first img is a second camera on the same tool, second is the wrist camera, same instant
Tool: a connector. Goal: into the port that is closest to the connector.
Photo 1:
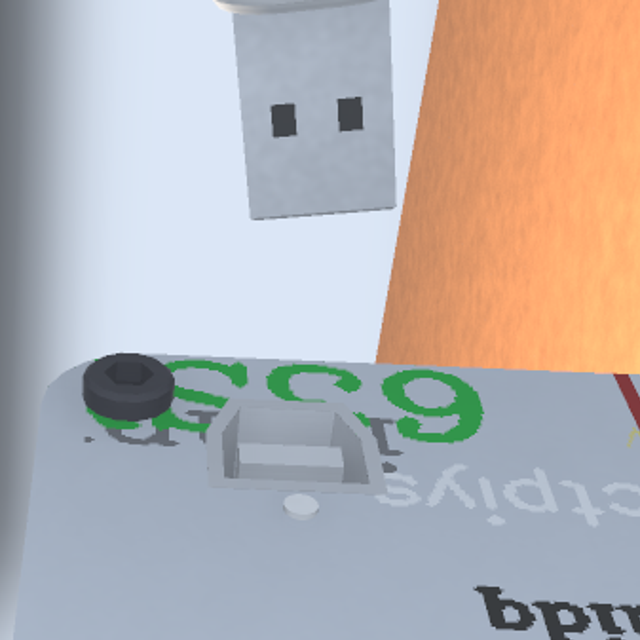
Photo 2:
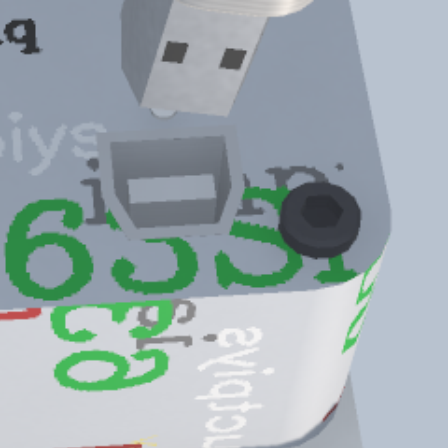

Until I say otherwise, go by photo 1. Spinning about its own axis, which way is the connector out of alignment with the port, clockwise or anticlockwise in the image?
It's out clockwise.
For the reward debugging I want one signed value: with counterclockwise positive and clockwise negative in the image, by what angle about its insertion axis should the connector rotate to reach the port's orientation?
4.3°
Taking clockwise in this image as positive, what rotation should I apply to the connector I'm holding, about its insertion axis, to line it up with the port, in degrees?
-4.3°
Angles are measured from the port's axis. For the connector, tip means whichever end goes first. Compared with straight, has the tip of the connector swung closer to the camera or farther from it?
closer
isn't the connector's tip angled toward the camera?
yes
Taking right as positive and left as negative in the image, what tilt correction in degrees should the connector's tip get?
-9.8°
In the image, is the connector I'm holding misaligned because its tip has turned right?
Yes
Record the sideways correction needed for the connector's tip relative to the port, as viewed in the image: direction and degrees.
Left, 9.8°
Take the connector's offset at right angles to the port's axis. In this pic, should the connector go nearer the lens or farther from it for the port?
Nearer
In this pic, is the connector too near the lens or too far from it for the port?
Too far
